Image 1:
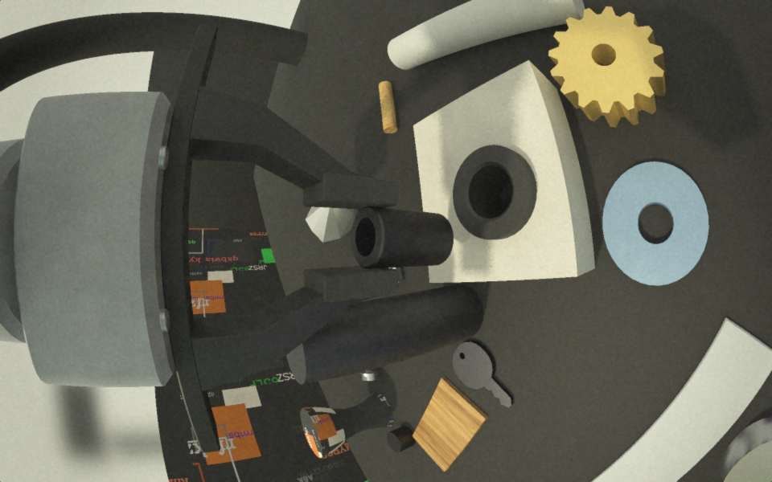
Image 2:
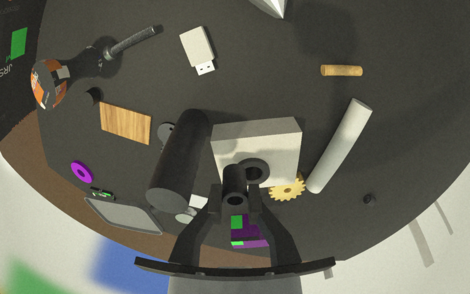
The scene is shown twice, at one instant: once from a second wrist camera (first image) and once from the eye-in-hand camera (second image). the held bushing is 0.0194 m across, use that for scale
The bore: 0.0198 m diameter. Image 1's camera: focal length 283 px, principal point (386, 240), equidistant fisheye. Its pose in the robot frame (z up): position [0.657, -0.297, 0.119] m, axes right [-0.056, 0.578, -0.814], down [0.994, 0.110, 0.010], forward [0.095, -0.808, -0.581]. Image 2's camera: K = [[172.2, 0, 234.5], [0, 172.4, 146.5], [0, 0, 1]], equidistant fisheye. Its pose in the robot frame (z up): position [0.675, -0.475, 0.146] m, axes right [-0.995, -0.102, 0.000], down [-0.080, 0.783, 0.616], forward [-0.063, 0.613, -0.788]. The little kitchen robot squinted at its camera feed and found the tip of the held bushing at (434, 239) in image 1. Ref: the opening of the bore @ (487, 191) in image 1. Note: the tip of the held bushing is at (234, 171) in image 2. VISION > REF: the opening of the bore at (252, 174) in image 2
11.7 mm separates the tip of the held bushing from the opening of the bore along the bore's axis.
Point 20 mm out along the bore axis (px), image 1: (451, 183)
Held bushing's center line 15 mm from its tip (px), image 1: (402, 238)
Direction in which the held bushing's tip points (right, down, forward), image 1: [0.82, 0.02, 0.58]
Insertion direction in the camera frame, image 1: [0.81, -0.01, 0.58]
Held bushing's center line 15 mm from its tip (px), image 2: (234, 185)
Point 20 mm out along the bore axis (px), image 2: (253, 191)
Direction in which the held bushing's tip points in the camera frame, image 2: [-0.03, -0.61, 0.79]
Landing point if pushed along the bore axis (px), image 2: (234, 162)
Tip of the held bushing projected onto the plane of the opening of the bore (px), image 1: (454, 239)
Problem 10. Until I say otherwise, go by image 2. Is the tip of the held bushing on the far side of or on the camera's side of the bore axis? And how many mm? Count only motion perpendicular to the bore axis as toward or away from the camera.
17.5 mm to the camera's side
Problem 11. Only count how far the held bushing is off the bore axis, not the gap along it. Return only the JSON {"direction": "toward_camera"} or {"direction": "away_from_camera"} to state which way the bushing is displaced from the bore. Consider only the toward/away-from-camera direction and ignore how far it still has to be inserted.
{"direction": "toward_camera"}
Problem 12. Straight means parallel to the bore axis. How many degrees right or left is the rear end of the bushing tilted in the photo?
2° right.
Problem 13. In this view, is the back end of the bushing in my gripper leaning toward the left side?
No
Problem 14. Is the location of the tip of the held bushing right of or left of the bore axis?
Left
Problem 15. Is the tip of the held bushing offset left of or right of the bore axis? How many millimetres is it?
16.1 mm left
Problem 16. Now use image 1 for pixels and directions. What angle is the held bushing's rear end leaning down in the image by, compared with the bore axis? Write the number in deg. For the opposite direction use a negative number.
-2
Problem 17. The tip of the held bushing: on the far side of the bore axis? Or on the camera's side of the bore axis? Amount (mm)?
14.2 mm to the far side
